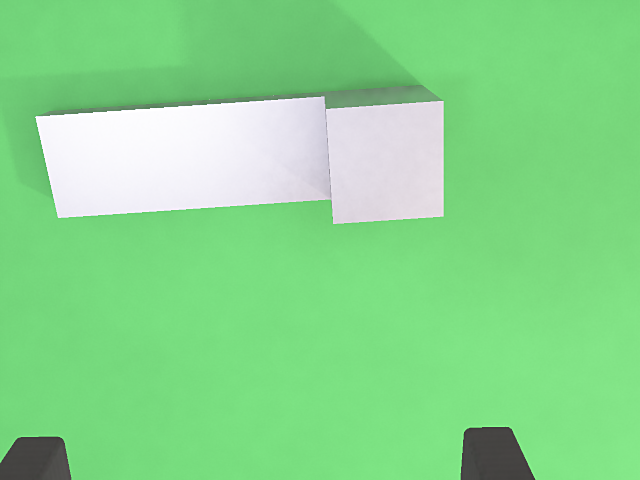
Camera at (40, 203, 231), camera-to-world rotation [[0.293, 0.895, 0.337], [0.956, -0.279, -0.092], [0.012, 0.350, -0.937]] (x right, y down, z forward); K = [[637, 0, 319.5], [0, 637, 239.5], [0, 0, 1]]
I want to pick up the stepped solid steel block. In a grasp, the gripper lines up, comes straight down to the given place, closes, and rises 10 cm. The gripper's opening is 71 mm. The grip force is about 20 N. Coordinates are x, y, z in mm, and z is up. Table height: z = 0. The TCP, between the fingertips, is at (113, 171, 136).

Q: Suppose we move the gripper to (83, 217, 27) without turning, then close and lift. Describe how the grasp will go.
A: It's held firmly, and lifts cleanly.
